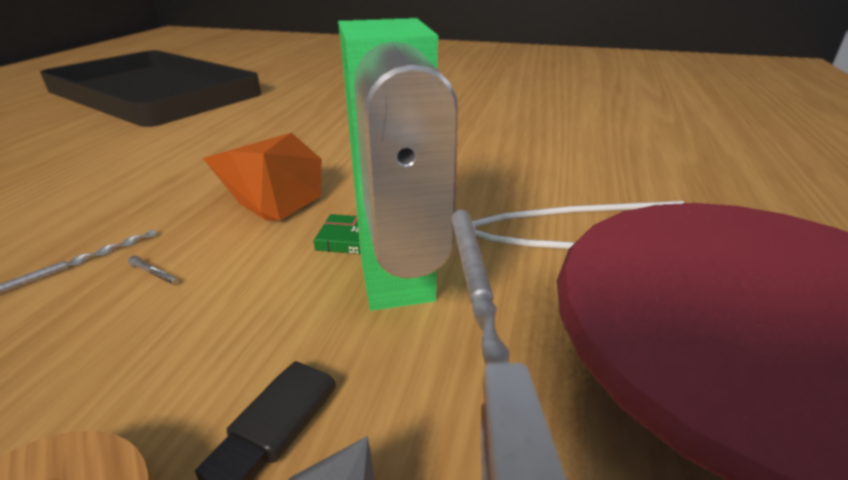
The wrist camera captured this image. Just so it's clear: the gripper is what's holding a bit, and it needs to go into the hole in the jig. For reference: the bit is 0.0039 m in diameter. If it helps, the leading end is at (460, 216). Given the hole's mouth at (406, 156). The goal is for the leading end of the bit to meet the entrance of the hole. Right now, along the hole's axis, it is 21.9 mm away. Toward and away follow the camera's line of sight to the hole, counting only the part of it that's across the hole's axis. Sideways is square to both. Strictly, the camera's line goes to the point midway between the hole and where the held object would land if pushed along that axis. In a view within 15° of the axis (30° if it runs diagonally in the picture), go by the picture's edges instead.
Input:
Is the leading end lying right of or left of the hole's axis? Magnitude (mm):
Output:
right, 4.9 mm
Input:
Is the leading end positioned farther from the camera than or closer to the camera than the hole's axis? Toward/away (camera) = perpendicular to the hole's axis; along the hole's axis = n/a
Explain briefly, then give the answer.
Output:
Leading end at (460, 216), hole at (406, 156)
Gap along the axis ≈ 21.9 mm
Pushed straight in, it lands at (437, 174)
Its miss has a component of 30.0 px farther from the camera
Scale that way ≈ 3.68 px/mm
Offset = 30.0 / 3.68 = 8.2 mm
So: farther
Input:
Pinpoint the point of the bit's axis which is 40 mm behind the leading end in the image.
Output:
(495, 352)
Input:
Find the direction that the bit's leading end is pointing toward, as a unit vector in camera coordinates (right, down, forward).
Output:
[-0.08, -0.54, 0.84]
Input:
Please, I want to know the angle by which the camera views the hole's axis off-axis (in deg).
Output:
25°
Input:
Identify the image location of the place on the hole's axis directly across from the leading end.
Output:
(424, 198)
